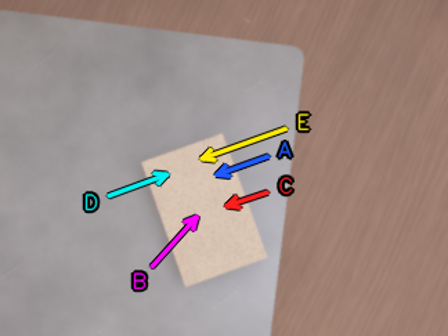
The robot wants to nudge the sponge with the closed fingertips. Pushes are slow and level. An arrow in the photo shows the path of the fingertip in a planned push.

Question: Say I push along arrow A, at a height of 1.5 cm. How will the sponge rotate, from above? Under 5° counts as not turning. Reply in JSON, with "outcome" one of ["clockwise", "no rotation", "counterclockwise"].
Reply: {"outcome": "counterclockwise"}
